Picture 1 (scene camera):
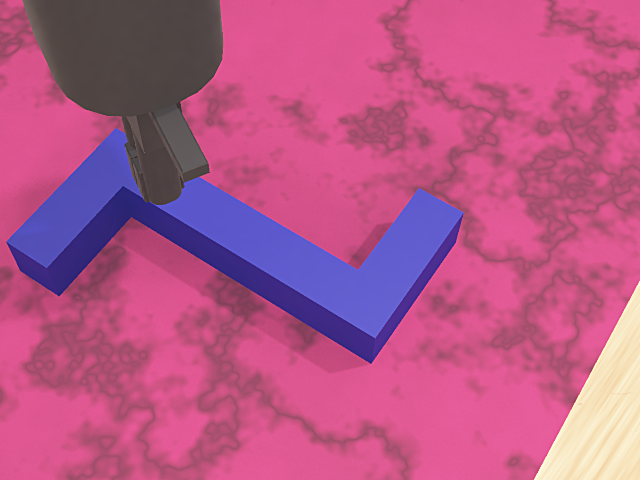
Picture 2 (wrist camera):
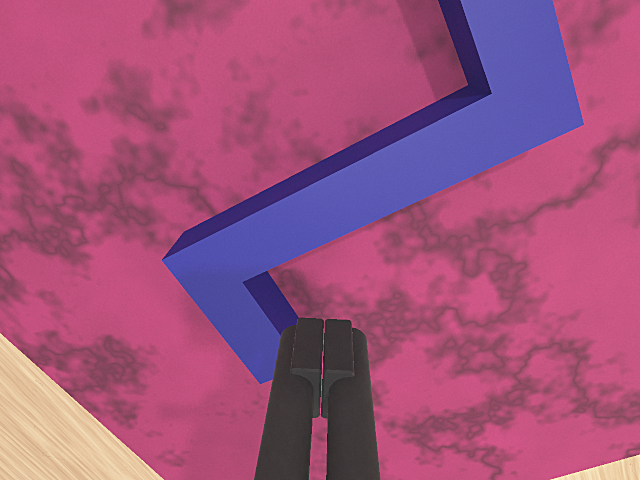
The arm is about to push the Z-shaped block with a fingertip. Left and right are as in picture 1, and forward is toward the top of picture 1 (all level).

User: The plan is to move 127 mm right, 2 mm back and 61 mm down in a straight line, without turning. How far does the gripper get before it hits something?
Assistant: About 100 mm
